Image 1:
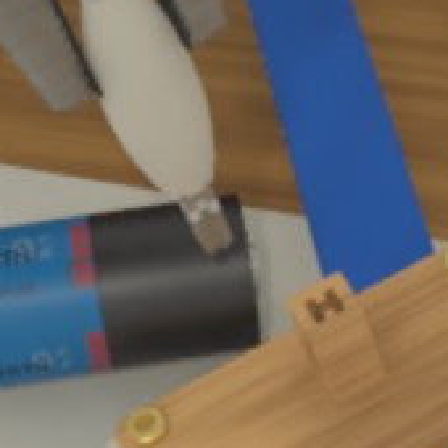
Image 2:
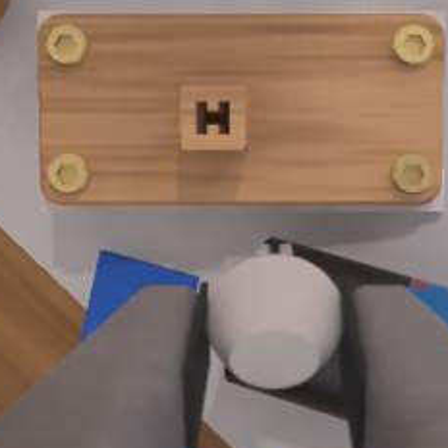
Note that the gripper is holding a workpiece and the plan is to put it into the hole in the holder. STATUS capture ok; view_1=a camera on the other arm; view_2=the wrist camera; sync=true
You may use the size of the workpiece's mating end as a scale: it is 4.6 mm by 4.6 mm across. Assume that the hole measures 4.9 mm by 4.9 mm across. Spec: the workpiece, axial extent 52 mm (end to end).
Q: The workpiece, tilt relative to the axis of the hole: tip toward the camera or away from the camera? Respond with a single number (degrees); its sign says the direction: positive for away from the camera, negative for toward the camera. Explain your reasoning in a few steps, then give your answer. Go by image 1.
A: If it were straight, the workpiece would be seen about 44° from end-on
It's seen about 44° from end-on
Its back end leans 44 - 44 = 0°
Answer: 0
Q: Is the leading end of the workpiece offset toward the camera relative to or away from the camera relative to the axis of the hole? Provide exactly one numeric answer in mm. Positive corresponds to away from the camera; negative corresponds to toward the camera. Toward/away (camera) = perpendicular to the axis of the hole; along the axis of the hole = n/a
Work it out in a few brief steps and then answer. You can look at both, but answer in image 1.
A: Tip at [217, 245], hole at [324, 305]
Gap along the axis ≈ 0.2 mm
Pushed straight in, it lands at [218, 246]
Its miss has a component of 95.1 px away from the camera
Scale that way ≈ 4.98 px/mm
Offset = 95.1 / 4.98 = 19.1 mm
Answer: 19.1
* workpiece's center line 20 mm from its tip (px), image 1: [178, 155]
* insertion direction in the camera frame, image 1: [0.23, 0.52, 0.82]
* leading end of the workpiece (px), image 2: [275, 257]
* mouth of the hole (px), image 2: [213, 117]
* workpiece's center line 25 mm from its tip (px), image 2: [274, 292]
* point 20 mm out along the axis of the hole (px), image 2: [200, 112]
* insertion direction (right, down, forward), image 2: [0.00, -0.05, 1.00]
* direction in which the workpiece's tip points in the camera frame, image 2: [0.00, -0.06, 1.00]
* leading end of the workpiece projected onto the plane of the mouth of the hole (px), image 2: [275, 257]
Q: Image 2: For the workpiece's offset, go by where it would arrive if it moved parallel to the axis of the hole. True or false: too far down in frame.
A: True
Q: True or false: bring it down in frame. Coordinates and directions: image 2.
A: False
